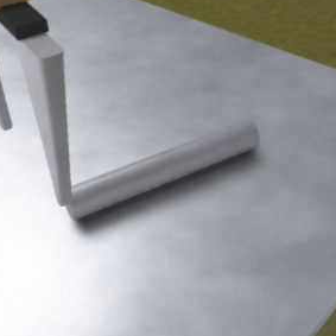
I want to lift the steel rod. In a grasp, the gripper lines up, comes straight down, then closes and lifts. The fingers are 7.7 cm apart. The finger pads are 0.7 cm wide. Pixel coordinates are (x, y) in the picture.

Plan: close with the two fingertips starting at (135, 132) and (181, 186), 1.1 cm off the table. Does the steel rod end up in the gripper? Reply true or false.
true
